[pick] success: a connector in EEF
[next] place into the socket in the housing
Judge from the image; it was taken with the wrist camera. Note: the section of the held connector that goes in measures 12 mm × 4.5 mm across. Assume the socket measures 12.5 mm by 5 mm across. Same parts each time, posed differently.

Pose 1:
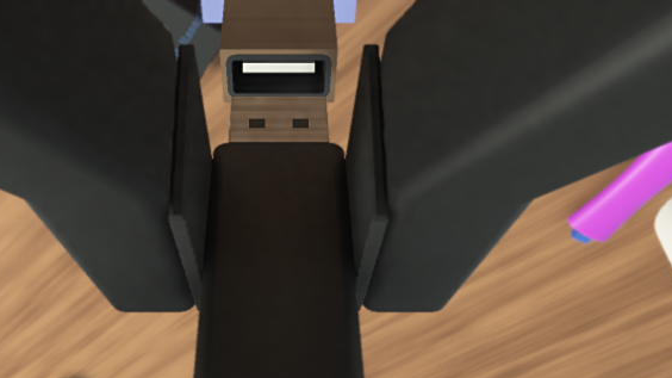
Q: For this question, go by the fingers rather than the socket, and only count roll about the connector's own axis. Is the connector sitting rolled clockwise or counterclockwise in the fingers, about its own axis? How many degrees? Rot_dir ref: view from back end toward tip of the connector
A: 0 degrees
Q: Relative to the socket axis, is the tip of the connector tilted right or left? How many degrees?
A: 0 degrees
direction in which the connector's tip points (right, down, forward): [0.00, -0.81, 0.59]
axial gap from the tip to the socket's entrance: 7.6 mm

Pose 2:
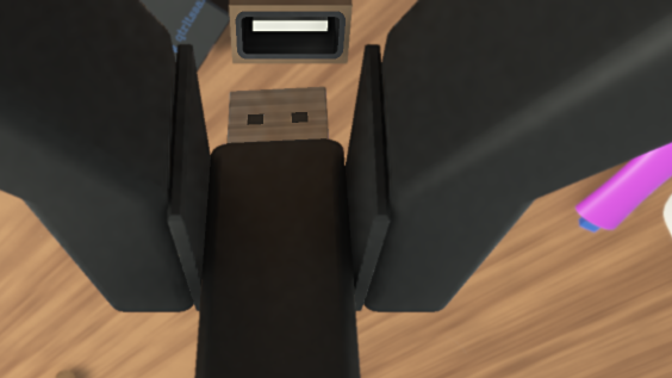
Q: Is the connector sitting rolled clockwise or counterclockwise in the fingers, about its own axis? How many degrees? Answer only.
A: counterclockwise, 3 degrees
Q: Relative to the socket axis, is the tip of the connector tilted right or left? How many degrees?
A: 0 degrees
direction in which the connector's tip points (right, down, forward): [0.00, -0.84, 0.54]
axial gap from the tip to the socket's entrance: 8.8 mm

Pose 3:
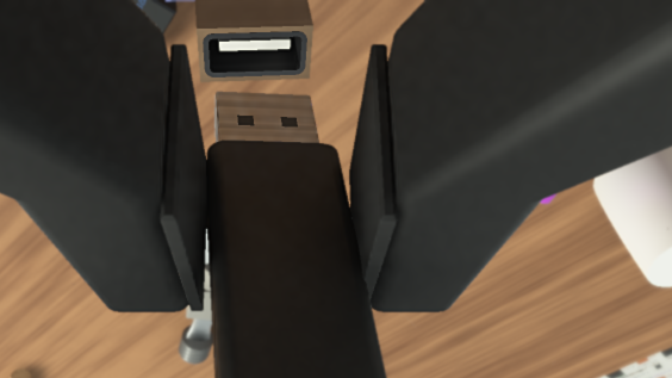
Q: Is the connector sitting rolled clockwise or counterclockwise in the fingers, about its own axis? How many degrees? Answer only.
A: clockwise, 7 degrees
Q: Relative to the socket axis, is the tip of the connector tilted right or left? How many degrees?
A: 0 degrees
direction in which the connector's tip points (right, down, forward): [-0.10, -0.82, 0.56]
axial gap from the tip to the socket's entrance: 11.2 mm

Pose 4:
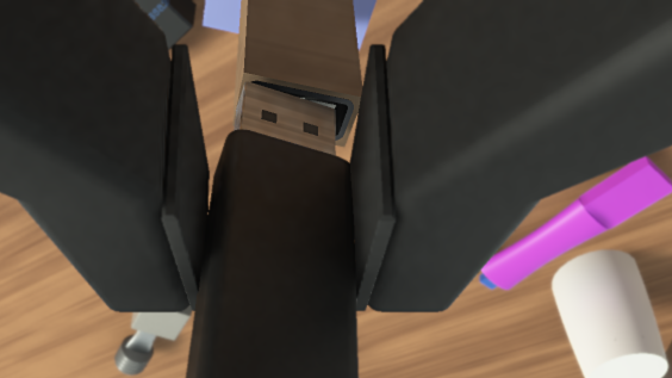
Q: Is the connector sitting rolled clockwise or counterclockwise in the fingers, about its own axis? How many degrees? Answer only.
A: clockwise, 18 degrees
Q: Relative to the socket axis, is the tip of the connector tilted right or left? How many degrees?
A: right, 2 degrees
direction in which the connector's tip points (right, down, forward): [0.04, -0.82, 0.57]
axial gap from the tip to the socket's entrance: 0.4 mm

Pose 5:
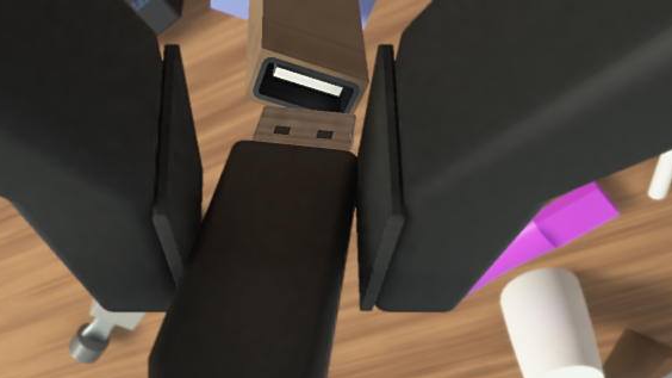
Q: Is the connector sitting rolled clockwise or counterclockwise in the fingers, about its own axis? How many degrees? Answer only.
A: 0 degrees
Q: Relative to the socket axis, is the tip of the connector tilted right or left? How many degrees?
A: right, 9 degrees
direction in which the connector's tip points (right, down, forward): [0.17, -0.73, 0.66]
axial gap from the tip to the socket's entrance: 7.8 mm

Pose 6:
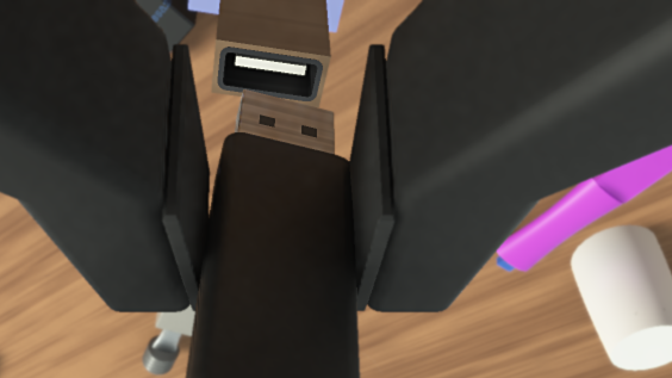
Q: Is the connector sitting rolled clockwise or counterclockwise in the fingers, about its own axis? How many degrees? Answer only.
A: clockwise, 14 degrees
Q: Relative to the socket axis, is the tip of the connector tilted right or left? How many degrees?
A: right, 2 degrees
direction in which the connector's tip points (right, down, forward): [0.04, -0.79, 0.61]
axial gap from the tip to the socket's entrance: 9.1 mm

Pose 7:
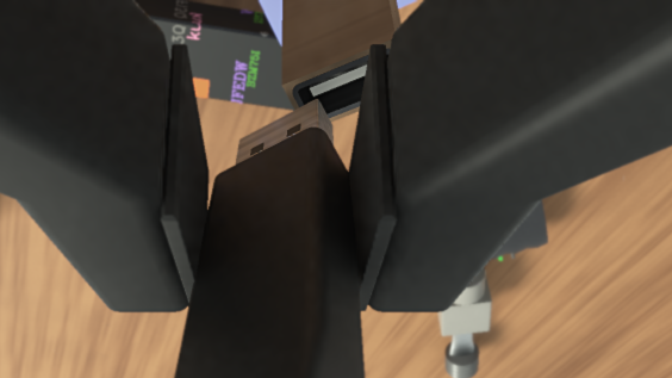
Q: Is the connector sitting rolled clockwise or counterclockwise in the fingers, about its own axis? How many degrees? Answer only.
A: counterclockwise, 30 degrees
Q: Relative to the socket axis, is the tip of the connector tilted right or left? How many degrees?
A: right, 1 degree
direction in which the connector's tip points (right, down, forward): [0.04, -0.70, 0.72]
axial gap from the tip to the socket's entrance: 3.7 mm

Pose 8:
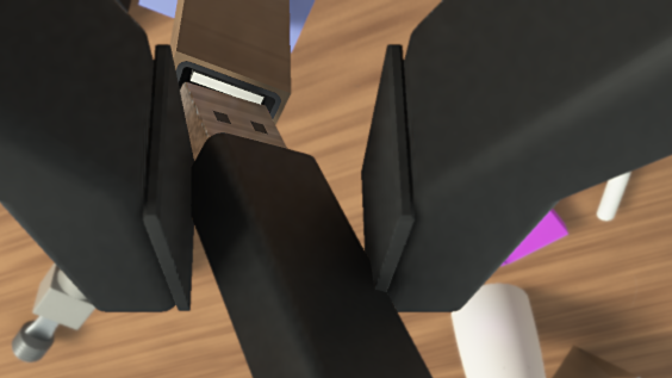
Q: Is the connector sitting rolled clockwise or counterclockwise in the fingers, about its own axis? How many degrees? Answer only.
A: clockwise, 32 degrees
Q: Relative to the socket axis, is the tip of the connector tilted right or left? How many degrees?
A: left, 20 degrees
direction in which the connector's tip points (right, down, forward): [-0.33, -0.80, 0.50]
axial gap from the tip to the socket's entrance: 4.2 mm
